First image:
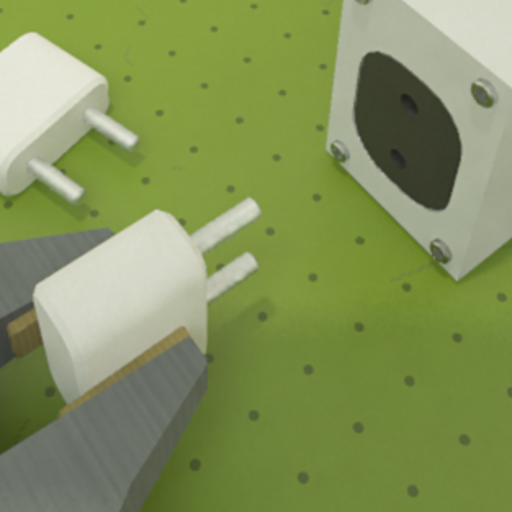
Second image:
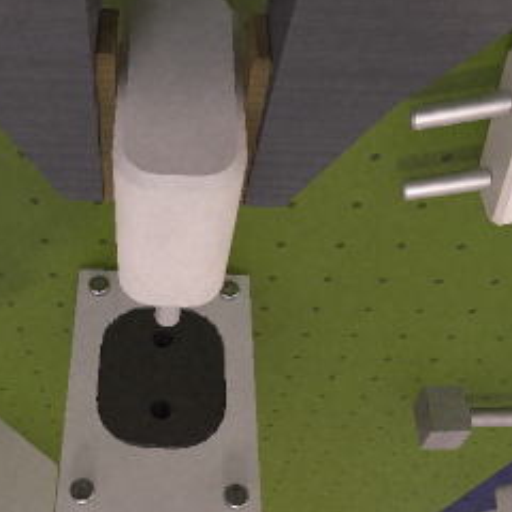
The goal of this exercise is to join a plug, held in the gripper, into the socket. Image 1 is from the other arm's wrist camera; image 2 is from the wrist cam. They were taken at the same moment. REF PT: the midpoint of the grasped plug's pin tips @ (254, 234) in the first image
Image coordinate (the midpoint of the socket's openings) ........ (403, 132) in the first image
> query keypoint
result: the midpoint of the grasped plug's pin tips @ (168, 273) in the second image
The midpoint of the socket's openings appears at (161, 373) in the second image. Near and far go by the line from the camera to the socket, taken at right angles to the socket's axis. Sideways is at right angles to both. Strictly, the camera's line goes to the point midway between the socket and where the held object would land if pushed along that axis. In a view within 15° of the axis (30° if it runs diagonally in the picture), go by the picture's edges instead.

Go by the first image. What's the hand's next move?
It's lined up and straight, so guide it straight in.
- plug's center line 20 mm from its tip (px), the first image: (170, 291)
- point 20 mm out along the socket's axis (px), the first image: (334, 179)
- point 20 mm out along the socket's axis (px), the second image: (165, 331)
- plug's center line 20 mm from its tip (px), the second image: (172, 200)
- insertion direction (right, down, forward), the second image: [-0.02, 0.48, 0.88]
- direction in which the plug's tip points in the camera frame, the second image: [-0.01, 0.48, 0.88]
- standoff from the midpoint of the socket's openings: 41.3 mm
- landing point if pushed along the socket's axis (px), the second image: (161, 373)
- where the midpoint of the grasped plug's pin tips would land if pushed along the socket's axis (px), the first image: (404, 133)
